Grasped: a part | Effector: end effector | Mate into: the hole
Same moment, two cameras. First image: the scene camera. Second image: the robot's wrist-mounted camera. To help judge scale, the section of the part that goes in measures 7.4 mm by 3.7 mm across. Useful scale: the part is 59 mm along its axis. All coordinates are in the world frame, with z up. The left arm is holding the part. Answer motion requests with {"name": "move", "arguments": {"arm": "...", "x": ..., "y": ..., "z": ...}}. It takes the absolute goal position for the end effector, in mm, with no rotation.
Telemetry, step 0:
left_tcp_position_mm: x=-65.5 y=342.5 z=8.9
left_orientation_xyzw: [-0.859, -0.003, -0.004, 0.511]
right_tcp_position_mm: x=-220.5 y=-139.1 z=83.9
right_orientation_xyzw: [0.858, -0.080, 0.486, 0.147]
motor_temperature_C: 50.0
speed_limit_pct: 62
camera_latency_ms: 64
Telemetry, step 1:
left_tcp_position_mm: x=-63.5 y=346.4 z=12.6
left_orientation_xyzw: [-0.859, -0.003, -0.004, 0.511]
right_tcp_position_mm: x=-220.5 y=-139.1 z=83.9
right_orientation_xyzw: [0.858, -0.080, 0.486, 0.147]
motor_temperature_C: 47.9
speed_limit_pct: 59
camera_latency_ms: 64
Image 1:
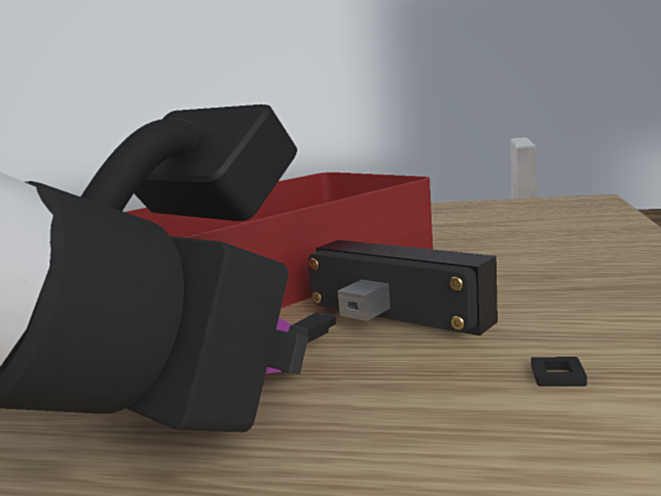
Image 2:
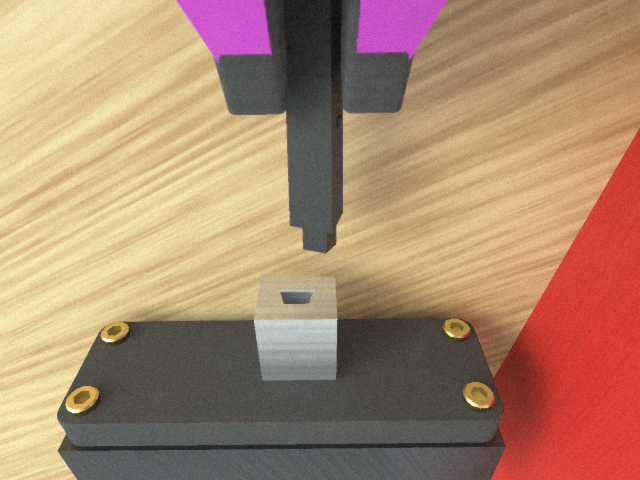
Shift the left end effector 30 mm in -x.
{"name": "move", "arguments": {"arm": "left", "x": -93.5, "y": 346.4, "z": 12.6}}

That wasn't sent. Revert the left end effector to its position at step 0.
{"name": "move", "arguments": {"arm": "left", "x": -65.5, "y": 342.5, "z": 8.9}}
